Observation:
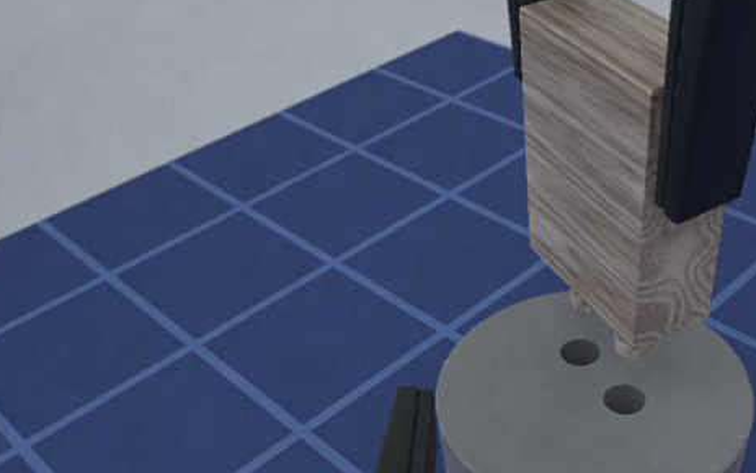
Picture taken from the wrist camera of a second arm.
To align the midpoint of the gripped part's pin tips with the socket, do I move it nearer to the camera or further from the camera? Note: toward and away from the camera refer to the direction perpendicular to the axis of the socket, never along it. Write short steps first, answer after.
Bottom at (611, 324), socket at (601, 375)
Gap along the axis ≈ 11.6 mm
Pushed straight in, it lands at (608, 363)
Its miss has a component of 12.2 px further from the camera
Scale that way ≈ 3.03 px/mm
Offset = 12.2 / 3.03 = 4.0 mm
=> Nearer
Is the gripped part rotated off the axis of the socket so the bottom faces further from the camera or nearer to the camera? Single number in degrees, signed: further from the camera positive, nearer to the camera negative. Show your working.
Bottom at (611, 324)
50 mm back along its center line: (621, 103)
If it were straight, that would be at (626, 102)
The difference has a component of 1.1 px nearer to the camera
At about 2.69 px/mm, that's 1.1 / 2.69 = 0.4 mm
Its back end leans asin(0.4 / 50) = 0° that way
=> 0
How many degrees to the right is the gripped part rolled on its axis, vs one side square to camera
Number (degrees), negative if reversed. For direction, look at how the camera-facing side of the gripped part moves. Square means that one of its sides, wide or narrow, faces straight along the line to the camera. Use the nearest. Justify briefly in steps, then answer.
Across its bottom, its midline runs from (595, 331) to (627, 317)
Square to the camera, that would run from (592, 323) to (630, 324)
So it's rolled about 35° to the right
=> 35
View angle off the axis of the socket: 46°
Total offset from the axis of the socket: 4.3 mm
